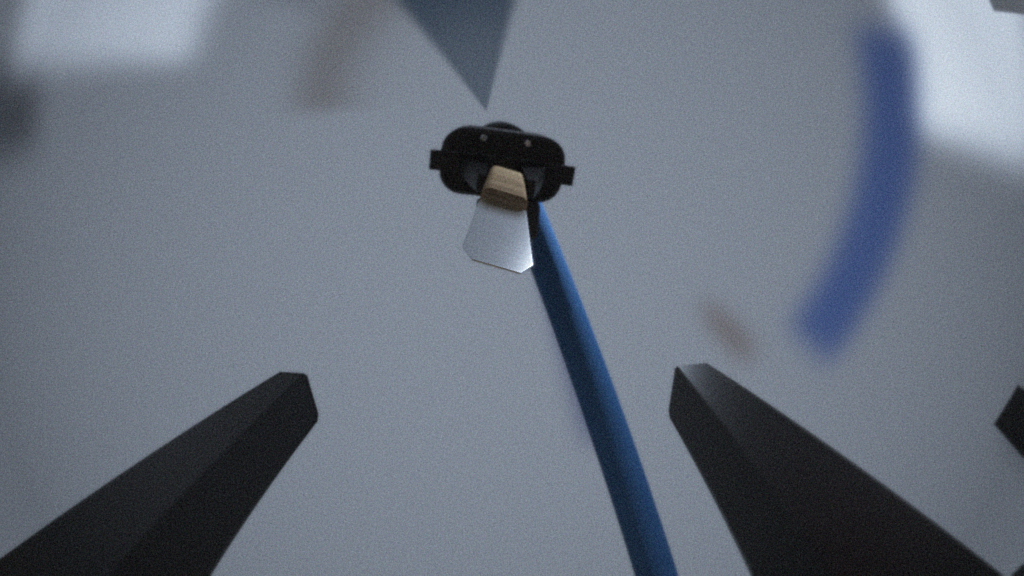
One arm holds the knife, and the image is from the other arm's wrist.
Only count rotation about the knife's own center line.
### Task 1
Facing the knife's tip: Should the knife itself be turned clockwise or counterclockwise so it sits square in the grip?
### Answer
Counterclockwise
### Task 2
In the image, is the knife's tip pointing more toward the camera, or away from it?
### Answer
Toward
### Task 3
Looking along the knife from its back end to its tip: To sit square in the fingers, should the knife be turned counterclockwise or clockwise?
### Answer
Clockwise
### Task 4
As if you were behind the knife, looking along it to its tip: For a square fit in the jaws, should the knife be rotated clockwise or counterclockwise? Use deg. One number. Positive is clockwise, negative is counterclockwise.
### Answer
10
